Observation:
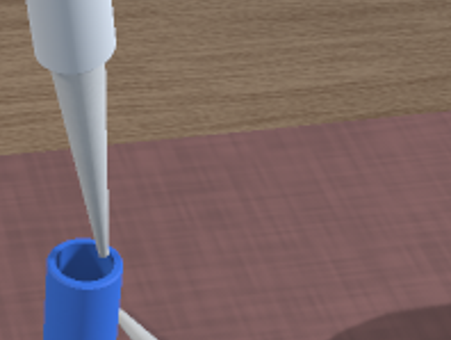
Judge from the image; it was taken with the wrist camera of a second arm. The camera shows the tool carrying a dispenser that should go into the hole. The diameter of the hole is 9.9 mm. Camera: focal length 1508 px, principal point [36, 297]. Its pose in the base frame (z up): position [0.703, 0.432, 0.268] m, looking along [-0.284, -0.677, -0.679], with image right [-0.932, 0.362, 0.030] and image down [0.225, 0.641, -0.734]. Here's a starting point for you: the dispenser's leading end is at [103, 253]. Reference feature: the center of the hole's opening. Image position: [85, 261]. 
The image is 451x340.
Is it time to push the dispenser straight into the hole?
Not yet. Tilt the dispenser's top 8.3 deg right and 7.8 deg away from the camera, pivoting on its tip. Move the dispenser 0.0030 m left and 0.0020 m toward the camera. Then guide it straight in.

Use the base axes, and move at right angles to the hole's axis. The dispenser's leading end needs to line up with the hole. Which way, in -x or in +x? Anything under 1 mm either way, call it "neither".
+x

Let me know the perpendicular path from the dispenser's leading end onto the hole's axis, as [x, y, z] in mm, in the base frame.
[3.6, 0.5, 0.0]

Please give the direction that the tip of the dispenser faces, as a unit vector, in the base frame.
[-0.19, -0.06, -0.98]
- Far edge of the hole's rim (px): [86, 242]
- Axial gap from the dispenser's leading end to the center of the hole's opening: 0.0003 m
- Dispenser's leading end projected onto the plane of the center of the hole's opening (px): [103, 255]
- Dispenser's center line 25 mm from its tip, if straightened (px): [113, 133]
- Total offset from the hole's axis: 0.0036 m
